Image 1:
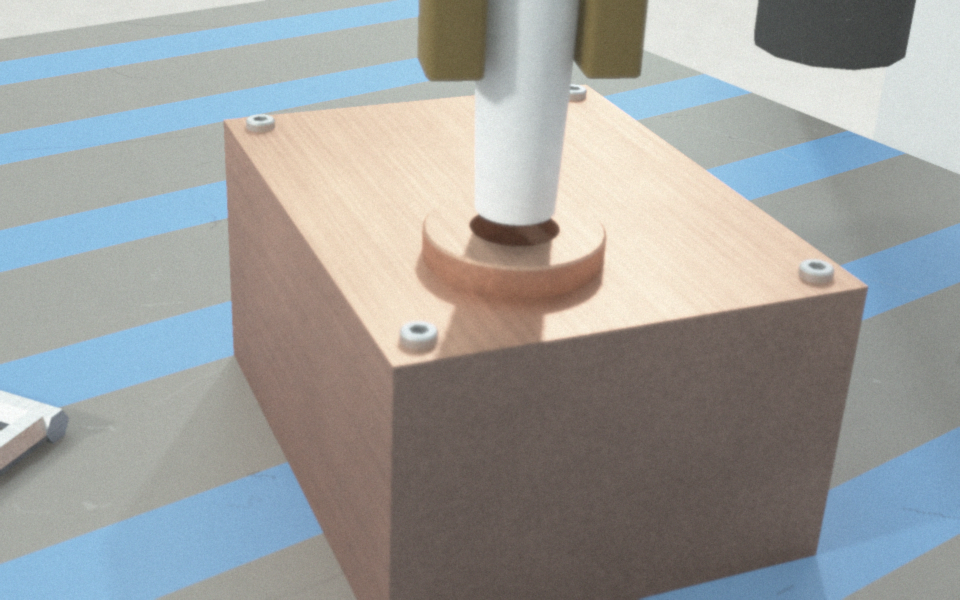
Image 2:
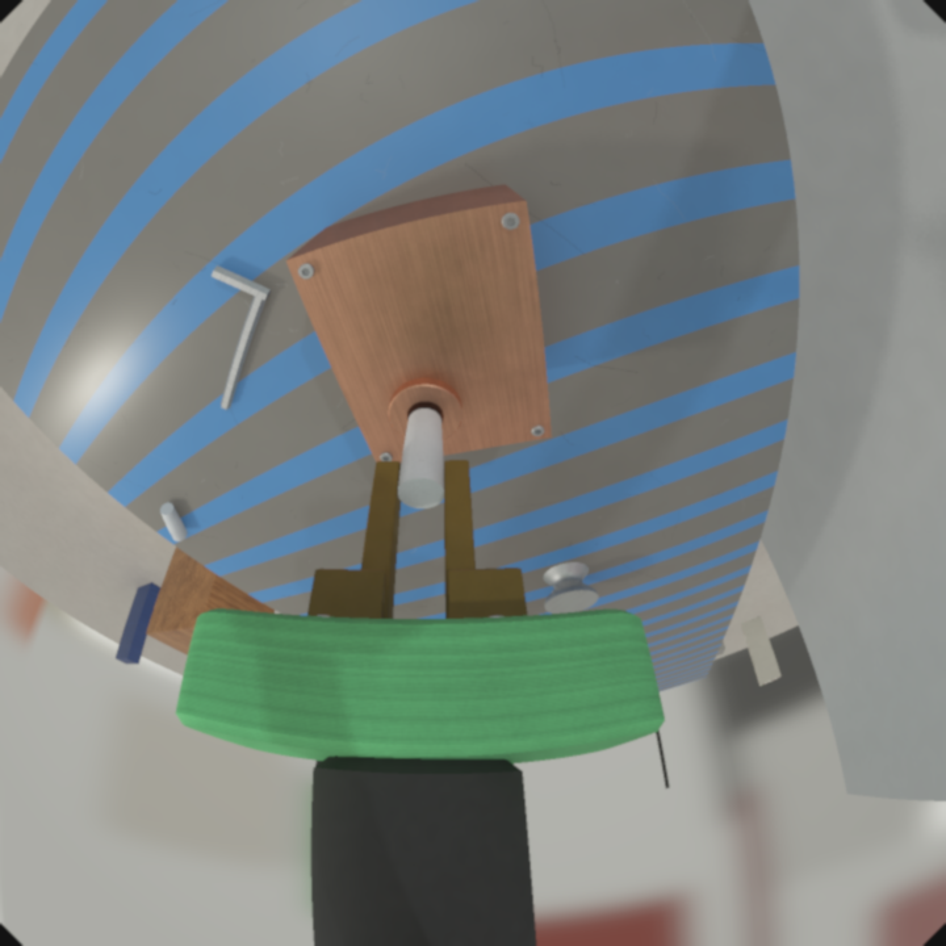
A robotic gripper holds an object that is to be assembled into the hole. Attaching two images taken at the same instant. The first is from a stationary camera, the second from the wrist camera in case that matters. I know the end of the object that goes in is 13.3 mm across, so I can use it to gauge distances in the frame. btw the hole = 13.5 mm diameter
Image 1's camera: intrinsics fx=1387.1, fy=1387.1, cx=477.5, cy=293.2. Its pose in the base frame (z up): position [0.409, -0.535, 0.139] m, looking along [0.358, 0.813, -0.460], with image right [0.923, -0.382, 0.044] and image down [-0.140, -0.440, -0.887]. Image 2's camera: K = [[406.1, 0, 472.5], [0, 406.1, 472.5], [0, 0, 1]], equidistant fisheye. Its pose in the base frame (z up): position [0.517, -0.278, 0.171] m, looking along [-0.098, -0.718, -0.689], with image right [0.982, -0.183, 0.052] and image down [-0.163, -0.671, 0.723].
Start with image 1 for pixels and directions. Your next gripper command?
It's lined up and straight, so push it straight in.
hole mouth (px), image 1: (514, 226)
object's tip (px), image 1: (515, 208)
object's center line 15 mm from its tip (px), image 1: (521, 111)
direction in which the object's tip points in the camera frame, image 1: [-0.04, 0.89, 0.46]
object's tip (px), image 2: (424, 421)
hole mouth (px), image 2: (425, 416)
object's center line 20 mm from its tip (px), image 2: (422, 460)
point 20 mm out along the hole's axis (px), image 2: (423, 453)
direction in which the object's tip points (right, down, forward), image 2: [-0.05, -0.72, 0.69]
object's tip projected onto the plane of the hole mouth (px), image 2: (425, 416)
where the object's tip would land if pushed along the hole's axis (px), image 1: (514, 227)
